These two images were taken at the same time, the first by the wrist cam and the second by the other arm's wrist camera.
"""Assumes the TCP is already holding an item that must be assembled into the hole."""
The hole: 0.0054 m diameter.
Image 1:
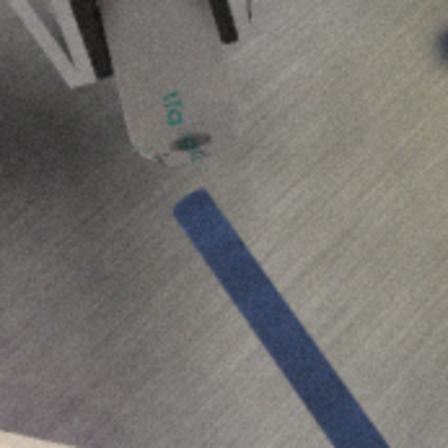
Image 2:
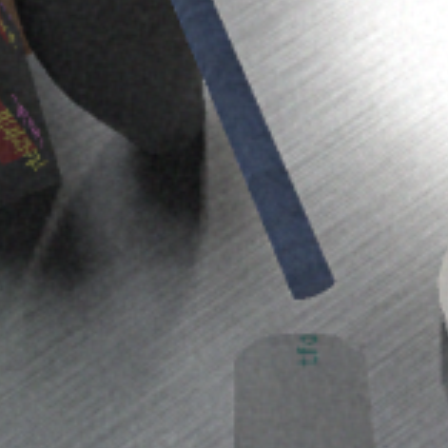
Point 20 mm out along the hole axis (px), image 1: [228, 293]
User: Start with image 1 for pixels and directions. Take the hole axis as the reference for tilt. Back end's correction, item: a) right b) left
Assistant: b
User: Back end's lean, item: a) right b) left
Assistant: a
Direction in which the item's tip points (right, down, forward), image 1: [-0.60, -0.74, 0.30]
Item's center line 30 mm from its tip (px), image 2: [222, 71]
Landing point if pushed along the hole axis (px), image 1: [176, 148]
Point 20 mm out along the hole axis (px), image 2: [291, 185]
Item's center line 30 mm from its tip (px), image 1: [329, 401]
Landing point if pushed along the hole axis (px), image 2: [317, 354]
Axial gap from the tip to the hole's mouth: 0.007 m
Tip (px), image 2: [314, 289]
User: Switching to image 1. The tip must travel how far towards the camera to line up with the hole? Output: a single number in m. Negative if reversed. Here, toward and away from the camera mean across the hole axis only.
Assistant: +0.001
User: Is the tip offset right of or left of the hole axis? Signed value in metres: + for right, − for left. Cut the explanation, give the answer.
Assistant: -0.002
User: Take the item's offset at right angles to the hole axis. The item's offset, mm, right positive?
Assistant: -2 mm
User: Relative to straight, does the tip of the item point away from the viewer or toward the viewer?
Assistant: away
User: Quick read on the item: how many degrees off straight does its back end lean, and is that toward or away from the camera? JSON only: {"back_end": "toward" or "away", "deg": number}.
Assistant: {"back_end": "toward", "deg": 4}
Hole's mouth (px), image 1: [190, 142]
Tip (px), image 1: [189, 202]
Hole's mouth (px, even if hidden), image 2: [300, 353]
